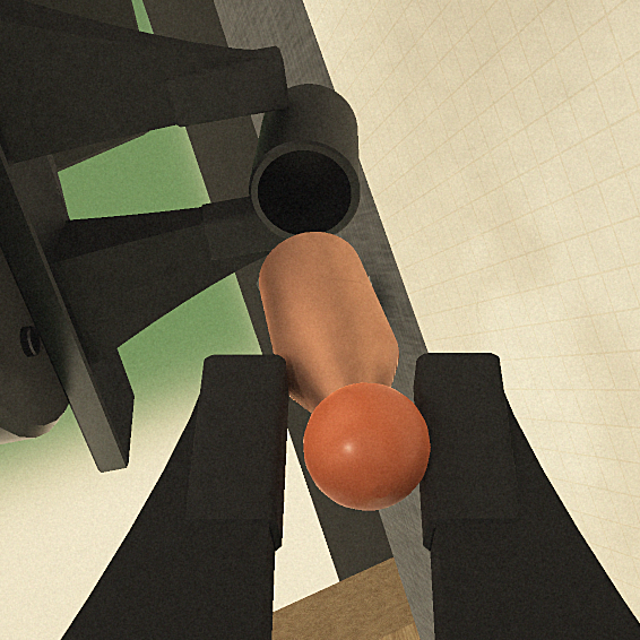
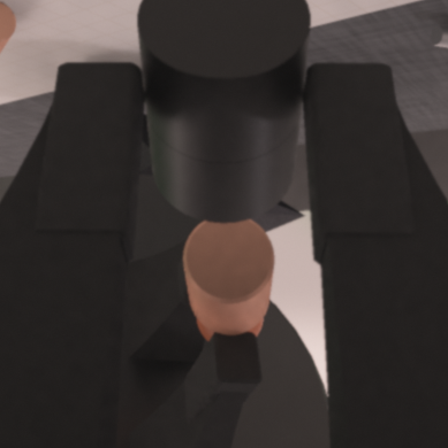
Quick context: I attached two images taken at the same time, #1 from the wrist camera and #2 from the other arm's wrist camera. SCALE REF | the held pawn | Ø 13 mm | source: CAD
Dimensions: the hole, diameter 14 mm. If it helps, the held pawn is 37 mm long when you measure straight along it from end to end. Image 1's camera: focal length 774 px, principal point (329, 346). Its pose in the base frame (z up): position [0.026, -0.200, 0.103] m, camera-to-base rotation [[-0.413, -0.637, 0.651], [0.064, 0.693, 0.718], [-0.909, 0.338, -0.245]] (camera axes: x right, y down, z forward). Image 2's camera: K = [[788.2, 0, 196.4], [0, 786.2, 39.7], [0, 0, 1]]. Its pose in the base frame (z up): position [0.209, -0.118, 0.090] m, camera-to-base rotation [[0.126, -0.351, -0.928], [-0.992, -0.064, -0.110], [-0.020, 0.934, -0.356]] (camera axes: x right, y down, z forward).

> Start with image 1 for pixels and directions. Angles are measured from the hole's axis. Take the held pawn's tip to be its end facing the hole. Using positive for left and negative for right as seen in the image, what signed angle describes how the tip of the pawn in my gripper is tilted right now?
11°
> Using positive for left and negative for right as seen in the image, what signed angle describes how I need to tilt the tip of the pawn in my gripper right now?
-11°
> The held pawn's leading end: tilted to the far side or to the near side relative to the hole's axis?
far side
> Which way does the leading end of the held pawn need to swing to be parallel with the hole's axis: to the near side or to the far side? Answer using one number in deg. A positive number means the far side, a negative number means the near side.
-3
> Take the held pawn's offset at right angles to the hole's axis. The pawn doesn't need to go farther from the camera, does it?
Yes, it does.
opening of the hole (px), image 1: (304, 194)
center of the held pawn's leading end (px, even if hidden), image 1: (310, 277)
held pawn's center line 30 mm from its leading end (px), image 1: (364, 438)
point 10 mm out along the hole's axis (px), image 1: (301, 227)
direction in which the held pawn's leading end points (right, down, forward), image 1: [-0.18, -0.57, 0.80]
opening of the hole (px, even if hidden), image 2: (223, 163)
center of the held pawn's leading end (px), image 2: (228, 256)
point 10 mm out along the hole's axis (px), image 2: (223, 210)
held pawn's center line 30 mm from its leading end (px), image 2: (229, 312)
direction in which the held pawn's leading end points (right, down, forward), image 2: [-0.04, -0.55, -0.83]
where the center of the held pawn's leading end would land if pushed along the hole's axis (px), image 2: (230, 151)
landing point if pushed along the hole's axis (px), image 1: (315, 188)
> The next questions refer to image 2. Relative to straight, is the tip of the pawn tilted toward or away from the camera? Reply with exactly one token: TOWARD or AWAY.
TOWARD
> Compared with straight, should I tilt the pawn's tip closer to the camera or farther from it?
Farther from the camera.
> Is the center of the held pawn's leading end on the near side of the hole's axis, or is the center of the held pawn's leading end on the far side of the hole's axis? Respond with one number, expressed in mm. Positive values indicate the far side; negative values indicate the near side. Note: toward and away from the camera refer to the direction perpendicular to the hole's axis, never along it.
1.8
